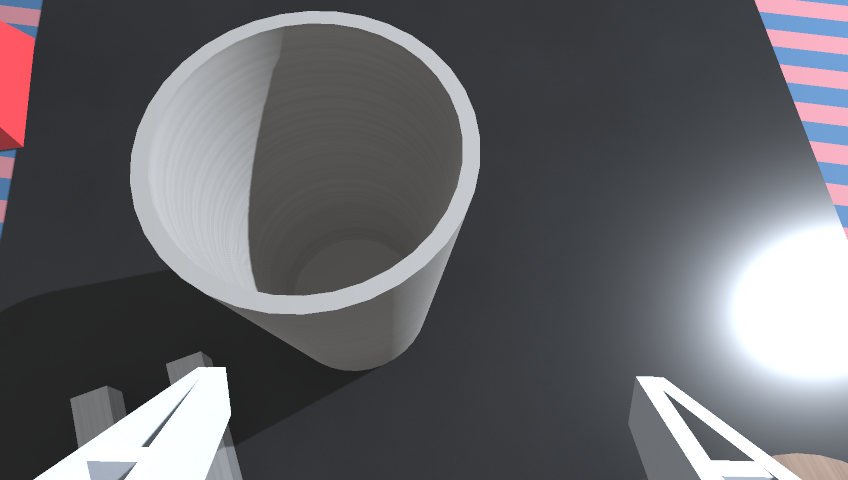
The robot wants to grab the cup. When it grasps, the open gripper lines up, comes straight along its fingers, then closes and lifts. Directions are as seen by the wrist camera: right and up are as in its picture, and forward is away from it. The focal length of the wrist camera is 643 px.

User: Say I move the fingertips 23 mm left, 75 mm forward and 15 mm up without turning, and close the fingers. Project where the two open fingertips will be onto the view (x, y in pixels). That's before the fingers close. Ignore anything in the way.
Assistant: (226, 272) and (456, 277)

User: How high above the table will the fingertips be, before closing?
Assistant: 45 mm

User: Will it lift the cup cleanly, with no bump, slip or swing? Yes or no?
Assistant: Yes

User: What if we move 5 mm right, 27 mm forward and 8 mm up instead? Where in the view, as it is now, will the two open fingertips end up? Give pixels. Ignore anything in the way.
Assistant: (293, 318) and (610, 325)

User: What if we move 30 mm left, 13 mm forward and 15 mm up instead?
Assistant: (81, 288) and (438, 296)

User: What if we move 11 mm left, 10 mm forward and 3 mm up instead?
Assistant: (183, 362) and (551, 370)

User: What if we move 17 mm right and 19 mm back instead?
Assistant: (318, 427) and (820, 439)
